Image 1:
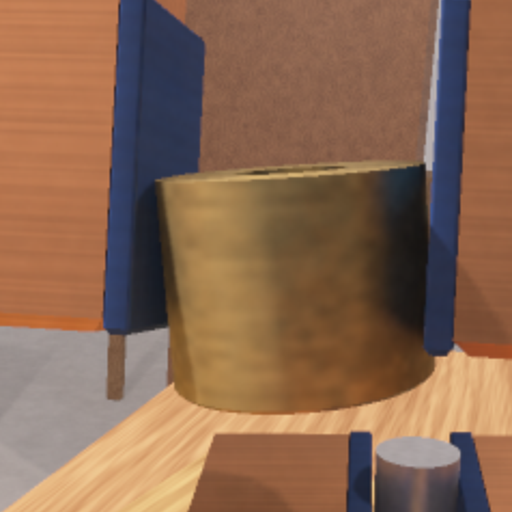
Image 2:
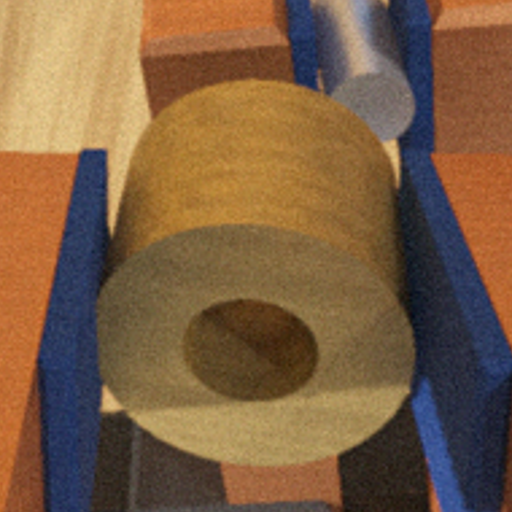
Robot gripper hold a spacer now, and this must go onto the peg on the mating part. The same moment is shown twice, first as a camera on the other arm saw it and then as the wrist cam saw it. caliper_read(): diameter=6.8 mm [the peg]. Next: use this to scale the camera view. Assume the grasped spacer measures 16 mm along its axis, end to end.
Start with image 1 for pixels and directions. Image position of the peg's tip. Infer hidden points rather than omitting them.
(418, 451)
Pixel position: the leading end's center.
(305, 375)
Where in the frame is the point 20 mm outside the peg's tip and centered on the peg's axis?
(428, 201)
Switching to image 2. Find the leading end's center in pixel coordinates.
(260, 192)
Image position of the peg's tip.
(370, 109)
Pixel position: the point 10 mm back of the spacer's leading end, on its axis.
(254, 287)
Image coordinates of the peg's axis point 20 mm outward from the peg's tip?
(413, 293)
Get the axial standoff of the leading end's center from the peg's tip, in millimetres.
7
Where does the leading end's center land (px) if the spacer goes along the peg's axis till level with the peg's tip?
(256, 140)
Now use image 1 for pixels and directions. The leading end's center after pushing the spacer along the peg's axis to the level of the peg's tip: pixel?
(303, 455)
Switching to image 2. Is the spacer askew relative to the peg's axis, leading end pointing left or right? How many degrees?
5° right
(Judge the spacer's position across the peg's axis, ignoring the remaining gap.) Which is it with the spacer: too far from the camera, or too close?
Too far from the camera, 1 mm.
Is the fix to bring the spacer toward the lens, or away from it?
Toward the lens, 1 mm.
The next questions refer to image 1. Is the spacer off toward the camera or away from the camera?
toward the camera
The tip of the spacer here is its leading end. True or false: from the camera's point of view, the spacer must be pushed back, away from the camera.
True
